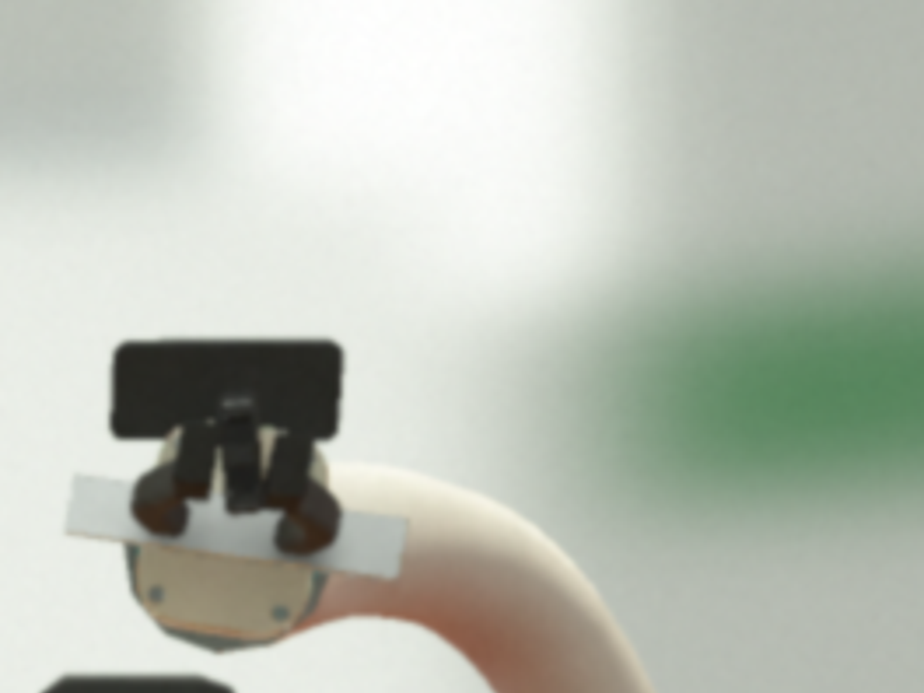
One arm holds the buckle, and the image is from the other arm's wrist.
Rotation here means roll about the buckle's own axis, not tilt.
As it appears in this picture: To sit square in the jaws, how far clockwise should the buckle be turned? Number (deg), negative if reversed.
+13
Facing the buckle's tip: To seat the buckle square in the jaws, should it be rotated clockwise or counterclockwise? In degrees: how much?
Clockwise, 13°
